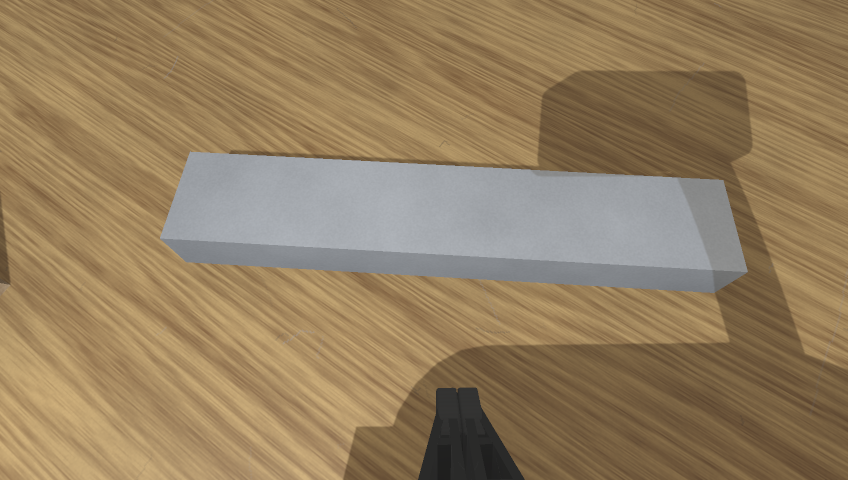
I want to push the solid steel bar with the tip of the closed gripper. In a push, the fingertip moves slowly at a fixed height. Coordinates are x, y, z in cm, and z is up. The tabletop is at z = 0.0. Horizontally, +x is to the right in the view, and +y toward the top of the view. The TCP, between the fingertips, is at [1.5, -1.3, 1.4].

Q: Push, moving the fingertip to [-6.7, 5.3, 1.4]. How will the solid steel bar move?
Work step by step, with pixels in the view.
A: The push goes from [456, 406] to [207, 201].
In the view, it goes mostly left.
The center of mass is at [450, 221]. Projected to the push's height, it's at [450, 215].
The push's line passes below the center of mass.
Pushing left, below the center of mass, turns it clockwise.
Answer: It slides, and turns clockwise by about 10° (seen from above).
